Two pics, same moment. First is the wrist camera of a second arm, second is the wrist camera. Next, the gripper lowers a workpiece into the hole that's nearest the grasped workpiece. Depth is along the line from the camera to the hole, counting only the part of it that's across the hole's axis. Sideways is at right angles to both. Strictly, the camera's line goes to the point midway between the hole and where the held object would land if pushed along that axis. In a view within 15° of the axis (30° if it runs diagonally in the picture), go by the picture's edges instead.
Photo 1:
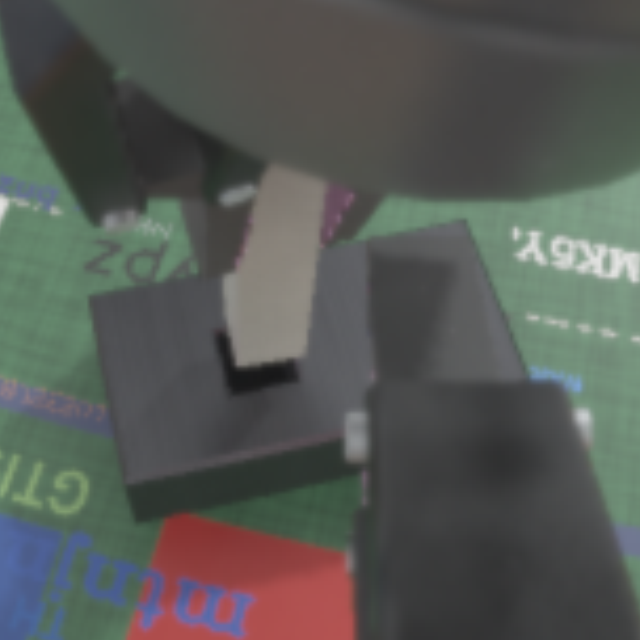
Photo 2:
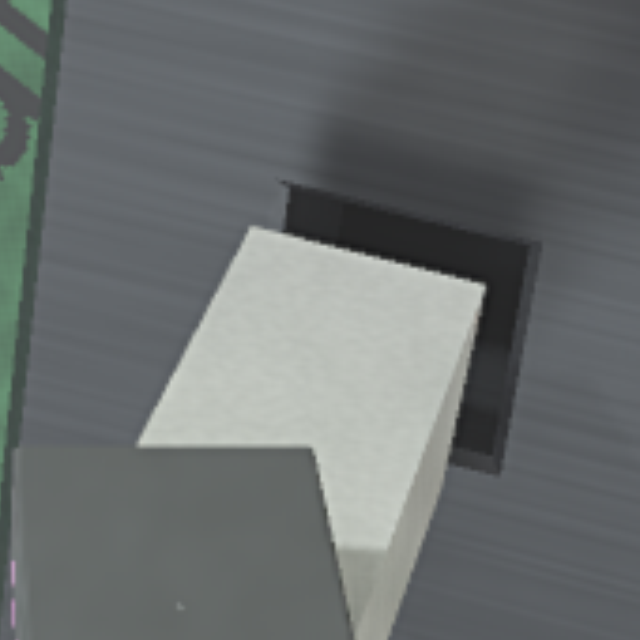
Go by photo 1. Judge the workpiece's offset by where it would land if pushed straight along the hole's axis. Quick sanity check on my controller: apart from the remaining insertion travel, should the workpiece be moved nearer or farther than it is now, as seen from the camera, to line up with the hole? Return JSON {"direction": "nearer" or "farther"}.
{"direction": "nearer"}
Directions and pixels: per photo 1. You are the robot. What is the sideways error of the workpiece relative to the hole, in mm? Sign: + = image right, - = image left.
+1.6 mm
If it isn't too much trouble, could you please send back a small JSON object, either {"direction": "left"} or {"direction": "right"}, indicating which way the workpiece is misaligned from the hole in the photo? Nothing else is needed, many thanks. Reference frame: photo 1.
{"direction": "right"}
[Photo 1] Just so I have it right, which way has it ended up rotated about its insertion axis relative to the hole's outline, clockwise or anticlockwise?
Clockwise
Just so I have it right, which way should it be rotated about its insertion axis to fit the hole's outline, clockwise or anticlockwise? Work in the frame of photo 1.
Anticlockwise
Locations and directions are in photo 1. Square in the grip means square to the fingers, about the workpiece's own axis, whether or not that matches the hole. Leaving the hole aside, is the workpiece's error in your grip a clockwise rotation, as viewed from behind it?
Yes
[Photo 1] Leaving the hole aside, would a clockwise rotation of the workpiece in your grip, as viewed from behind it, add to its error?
Yes
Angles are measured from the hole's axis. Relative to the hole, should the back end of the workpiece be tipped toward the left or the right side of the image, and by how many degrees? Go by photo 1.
Toward the left side, 2 degrees
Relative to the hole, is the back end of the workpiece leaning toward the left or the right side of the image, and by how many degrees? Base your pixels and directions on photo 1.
Toward the right side, 2 degrees
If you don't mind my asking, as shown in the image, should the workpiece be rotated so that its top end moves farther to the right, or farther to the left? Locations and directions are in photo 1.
Its top end should move 2° farther to the left.
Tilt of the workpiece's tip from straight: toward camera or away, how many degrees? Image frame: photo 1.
Away, 2°
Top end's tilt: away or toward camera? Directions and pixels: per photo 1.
toward
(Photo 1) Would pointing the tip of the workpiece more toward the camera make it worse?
No
